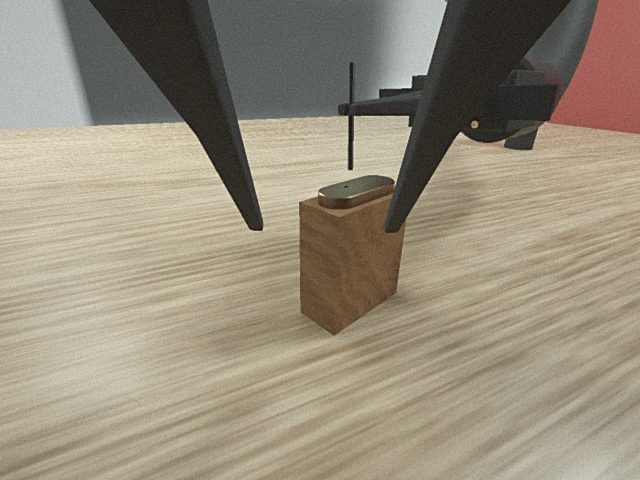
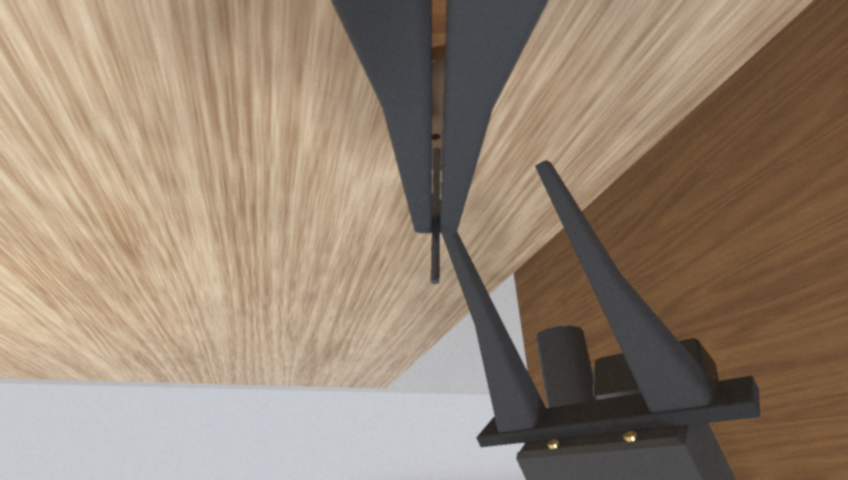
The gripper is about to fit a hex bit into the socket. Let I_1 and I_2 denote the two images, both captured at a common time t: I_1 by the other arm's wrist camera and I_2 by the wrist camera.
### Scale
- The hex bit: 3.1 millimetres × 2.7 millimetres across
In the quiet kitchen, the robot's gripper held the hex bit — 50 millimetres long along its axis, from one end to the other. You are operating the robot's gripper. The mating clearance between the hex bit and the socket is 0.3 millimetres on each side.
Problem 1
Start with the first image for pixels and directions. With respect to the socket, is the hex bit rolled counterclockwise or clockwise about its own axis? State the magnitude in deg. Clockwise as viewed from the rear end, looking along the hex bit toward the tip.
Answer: Unclear from this view: somewhere between 5° clockwise and 29° counterclockwise. I'd look again from closer, or from another side.

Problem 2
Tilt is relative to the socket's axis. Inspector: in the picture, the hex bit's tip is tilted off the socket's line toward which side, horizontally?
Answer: Right

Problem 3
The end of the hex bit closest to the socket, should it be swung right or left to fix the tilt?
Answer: It should be swung left.

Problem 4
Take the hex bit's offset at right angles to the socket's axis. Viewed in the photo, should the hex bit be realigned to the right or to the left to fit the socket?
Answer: Left

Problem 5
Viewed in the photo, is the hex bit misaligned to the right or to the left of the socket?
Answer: Right

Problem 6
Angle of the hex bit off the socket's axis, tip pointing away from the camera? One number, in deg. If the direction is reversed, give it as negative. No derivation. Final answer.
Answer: -2

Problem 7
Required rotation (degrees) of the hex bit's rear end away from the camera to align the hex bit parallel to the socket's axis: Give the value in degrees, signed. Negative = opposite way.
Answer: -2

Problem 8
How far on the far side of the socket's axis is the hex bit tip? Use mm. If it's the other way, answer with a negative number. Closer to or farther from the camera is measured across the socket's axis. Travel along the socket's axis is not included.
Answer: 2.0

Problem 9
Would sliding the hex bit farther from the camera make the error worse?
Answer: Yes
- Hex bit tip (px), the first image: x=350, y=170
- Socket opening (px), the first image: x=346, y=186
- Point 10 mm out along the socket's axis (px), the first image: x=347, y=167
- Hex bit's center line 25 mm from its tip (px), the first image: x=351, y=119
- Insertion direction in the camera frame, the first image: [-0.02, 0.90, 0.44]
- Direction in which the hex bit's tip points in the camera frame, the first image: [0.02, 0.92, 0.40]
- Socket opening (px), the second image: x=435, y=137
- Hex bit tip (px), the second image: x=436, y=149
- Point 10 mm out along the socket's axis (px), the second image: x=437, y=158
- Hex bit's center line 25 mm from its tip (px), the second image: x=436, y=209
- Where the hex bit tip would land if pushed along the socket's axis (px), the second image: x=435, y=132
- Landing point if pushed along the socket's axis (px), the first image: x=349, y=185

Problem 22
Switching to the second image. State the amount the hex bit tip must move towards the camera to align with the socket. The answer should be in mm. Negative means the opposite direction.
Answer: -2.6

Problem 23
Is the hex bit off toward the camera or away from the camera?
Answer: toward the camera
